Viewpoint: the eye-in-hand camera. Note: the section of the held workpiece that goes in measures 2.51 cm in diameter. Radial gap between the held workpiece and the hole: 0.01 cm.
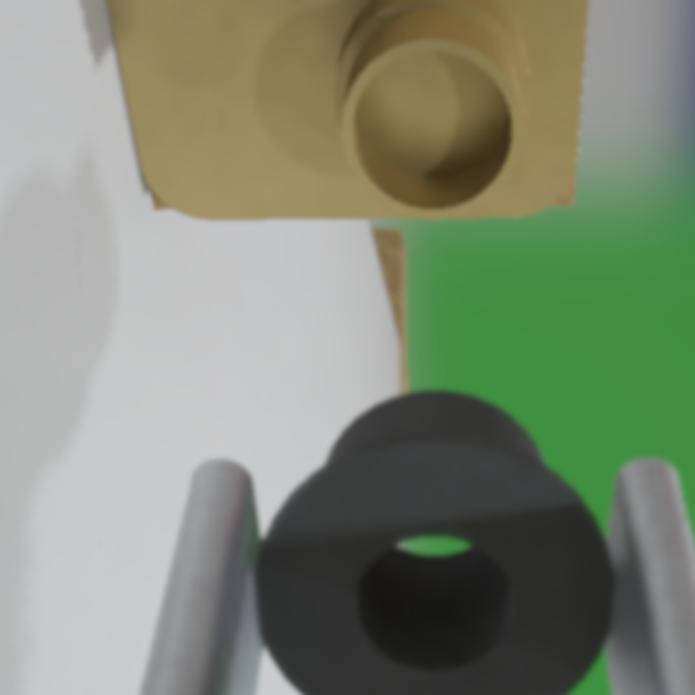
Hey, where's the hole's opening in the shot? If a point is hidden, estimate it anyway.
x=432, y=134
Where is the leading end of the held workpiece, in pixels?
x=434, y=496
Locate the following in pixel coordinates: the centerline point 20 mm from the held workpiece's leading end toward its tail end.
x=434, y=598
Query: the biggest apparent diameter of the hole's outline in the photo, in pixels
160 px
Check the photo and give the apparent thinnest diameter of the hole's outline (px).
157 px
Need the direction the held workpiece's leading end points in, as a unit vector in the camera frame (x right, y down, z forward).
[0.00, -0.54, 0.84]
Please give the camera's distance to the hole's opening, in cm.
19.4 cm
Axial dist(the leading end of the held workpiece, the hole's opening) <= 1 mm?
no
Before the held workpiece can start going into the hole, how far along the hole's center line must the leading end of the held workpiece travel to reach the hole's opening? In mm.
82.4 mm
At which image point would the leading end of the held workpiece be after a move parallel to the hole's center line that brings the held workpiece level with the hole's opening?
x=434, y=168
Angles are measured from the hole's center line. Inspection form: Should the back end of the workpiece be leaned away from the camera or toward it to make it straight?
The back end should be leaned 11° away from the camera.
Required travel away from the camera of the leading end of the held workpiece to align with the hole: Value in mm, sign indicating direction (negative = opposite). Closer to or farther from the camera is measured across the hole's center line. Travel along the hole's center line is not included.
-5.5
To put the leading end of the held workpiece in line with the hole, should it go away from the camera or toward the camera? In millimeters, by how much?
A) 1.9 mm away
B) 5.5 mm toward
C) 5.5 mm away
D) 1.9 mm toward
B
